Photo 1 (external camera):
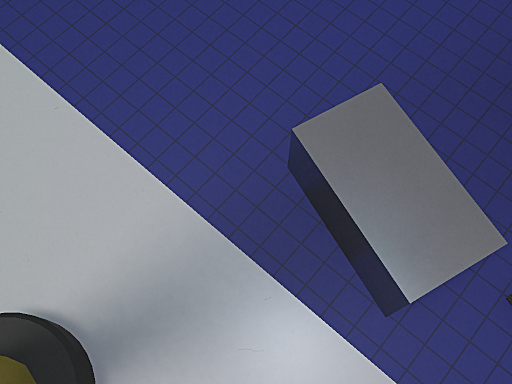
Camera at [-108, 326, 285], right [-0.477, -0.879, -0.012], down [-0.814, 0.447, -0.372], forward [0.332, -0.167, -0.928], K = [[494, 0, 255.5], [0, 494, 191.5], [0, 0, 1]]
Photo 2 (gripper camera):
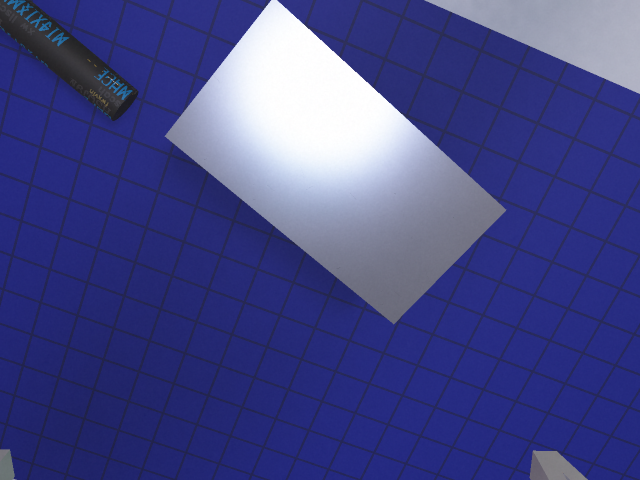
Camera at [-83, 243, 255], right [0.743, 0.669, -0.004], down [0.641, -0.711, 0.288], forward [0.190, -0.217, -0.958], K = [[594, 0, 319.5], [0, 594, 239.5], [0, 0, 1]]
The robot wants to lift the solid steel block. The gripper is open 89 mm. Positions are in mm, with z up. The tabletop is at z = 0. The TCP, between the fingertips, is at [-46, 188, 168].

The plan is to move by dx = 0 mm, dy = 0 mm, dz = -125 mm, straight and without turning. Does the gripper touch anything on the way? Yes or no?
Yes

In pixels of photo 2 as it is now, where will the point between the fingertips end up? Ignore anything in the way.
[298, 245]

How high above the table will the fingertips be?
43 mm
